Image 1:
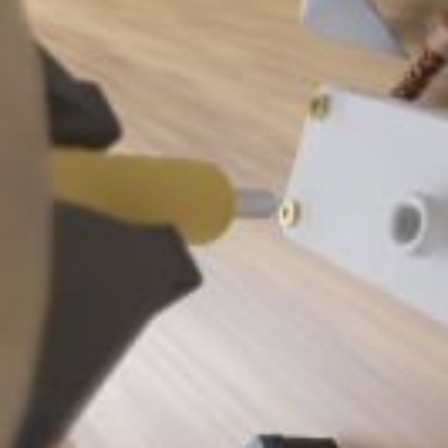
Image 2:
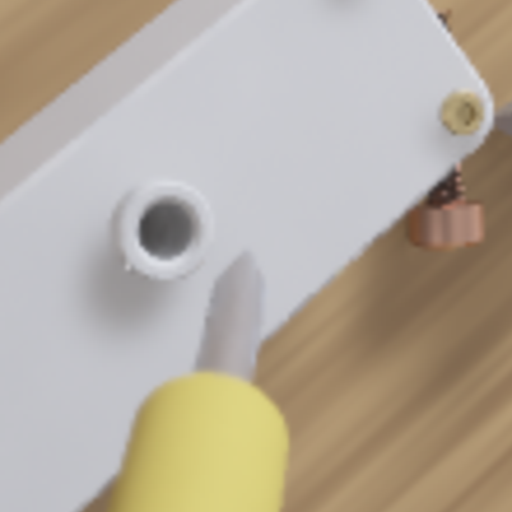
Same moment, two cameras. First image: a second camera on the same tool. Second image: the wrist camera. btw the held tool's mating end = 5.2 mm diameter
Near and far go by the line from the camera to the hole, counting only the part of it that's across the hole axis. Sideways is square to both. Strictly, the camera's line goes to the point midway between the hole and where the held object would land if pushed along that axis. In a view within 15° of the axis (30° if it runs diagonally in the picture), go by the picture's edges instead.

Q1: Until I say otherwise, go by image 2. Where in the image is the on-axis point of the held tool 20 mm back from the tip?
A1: [225, 363]
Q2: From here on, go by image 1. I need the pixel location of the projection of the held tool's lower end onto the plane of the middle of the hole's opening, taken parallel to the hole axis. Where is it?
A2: [401, 223]
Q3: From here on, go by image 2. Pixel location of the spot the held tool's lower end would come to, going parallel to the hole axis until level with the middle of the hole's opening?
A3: [170, 225]
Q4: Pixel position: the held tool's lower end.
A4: [248, 252]
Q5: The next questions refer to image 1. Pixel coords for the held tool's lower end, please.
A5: [281, 203]
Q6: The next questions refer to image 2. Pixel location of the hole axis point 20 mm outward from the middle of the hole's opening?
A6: [224, 252]
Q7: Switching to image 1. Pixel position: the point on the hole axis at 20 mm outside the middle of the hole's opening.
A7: [313, 207]
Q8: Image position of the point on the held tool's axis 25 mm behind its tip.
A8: [214, 203]
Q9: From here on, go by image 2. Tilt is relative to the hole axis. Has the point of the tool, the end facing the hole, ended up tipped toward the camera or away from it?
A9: Away from it
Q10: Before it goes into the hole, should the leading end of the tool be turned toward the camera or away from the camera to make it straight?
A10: toward
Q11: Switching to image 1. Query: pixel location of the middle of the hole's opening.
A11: [405, 222]
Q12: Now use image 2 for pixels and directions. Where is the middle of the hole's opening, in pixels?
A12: [167, 232]
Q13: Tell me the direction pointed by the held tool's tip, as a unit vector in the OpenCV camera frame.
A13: [0.08, -0.39, 0.92]
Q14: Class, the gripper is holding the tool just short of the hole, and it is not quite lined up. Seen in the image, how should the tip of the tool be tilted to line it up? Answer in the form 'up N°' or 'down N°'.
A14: down 29°
